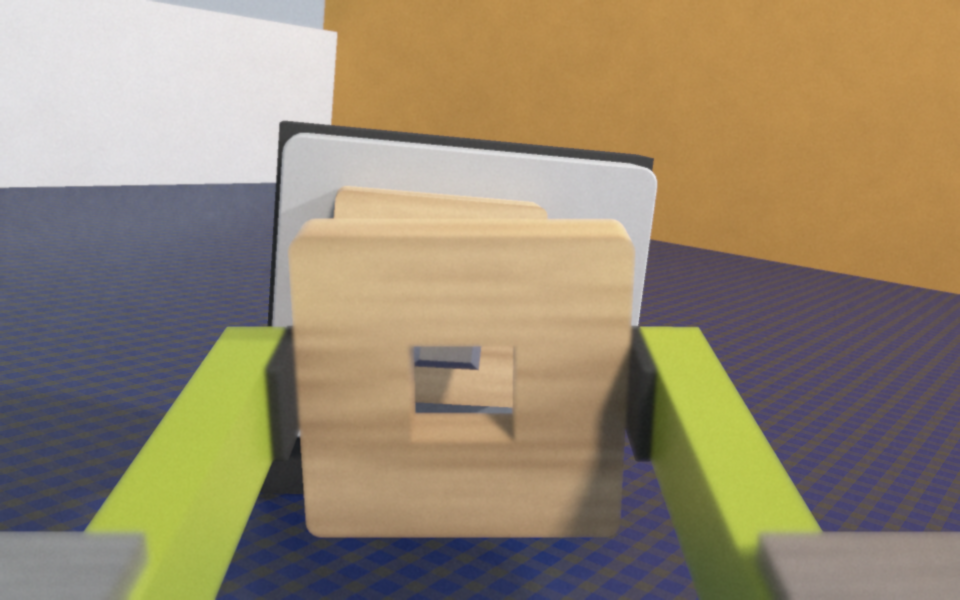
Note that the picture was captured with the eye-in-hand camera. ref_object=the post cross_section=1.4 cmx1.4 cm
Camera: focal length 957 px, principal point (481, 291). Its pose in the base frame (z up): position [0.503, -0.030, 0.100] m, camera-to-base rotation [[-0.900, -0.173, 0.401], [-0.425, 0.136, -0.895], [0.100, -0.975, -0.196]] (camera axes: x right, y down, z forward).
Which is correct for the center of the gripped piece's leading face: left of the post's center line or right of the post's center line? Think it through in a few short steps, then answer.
Leading end at (463, 368), post at (447, 335)
Gap along the axis ≈ 39.7 mm
Pushed straight on, it lands at (439, 308)
Its miss has a component of 8.2 px left
Scale that way ≈ 5.24 px/mm
Offset = 8.2 / 5.24 = 1.6 mm
Final answer: left

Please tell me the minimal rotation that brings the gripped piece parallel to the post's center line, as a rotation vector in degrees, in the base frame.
[6, 4, 7]

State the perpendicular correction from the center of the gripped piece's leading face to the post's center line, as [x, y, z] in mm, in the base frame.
[-1.8, -1.1, -5.2]

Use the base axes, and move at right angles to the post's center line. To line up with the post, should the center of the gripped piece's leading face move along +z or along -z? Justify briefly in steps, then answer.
Move right ≈ 1.6 mm, along [-0.83, -0.54, 0.10]
Move down in the image ≈ 5.4 mm, along [-0.08, -0.06, -0.99]
z: 1.6 × 0.1 + 5.4 × -0.99 = -5.2 mm
Final answer: -z

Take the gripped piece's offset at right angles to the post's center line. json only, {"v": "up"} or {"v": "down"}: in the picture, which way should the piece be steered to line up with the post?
{"v": "down"}

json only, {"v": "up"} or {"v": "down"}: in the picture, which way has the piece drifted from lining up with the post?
{"v": "up"}

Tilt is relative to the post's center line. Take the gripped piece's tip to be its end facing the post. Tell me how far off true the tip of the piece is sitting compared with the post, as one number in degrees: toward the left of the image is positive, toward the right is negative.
-8°

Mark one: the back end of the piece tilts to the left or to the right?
left

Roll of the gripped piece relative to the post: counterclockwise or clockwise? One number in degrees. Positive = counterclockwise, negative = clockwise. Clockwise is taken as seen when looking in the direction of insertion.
6

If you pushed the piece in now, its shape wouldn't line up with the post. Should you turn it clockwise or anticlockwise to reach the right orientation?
Turn it clockwise.

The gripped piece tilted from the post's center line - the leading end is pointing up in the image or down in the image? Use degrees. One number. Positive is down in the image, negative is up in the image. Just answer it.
-7

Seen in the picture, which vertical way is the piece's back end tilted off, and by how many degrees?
Down, 7°
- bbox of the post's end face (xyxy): [419, 308, 476, 362]
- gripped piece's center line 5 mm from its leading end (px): (463, 382)
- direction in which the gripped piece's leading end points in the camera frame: [0.00, -0.32, 0.95]
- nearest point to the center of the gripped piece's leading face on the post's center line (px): (474, 402)
